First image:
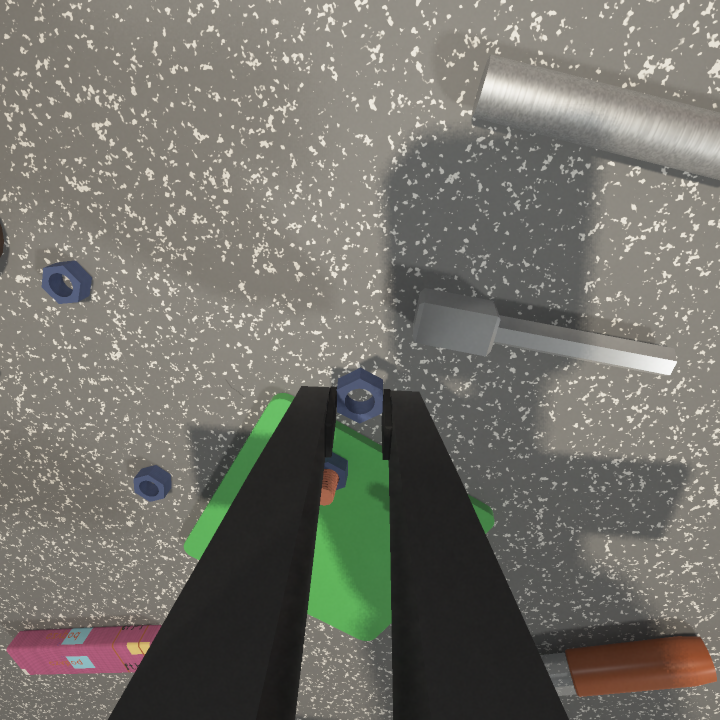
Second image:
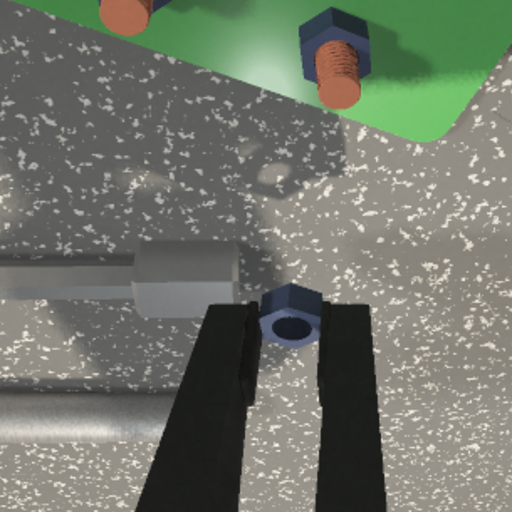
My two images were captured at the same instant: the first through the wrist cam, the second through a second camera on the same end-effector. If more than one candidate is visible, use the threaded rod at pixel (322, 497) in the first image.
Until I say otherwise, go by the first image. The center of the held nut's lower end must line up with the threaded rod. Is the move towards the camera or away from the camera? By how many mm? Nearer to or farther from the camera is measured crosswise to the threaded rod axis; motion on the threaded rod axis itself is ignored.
away, 38 mm
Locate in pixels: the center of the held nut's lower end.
(360, 389)
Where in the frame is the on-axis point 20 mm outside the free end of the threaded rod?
(305, 559)
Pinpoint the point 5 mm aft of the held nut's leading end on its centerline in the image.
(359, 401)
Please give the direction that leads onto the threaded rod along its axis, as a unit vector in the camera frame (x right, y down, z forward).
[0.12, -0.44, 0.89]
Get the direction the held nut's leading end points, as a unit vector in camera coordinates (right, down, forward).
[0.02, -0.45, 0.89]
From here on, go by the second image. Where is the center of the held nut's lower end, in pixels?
(294, 303)
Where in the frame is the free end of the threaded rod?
(339, 93)
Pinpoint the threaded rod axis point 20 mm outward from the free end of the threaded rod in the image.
(351, 197)
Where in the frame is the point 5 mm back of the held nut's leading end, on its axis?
(291, 328)
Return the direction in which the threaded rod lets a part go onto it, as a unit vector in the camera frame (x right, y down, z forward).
[-0.10, -0.72, 0.68]
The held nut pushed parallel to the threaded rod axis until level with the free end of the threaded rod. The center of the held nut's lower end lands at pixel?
(293, 278)
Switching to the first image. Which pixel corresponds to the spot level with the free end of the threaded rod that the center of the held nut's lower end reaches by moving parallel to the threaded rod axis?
(363, 377)
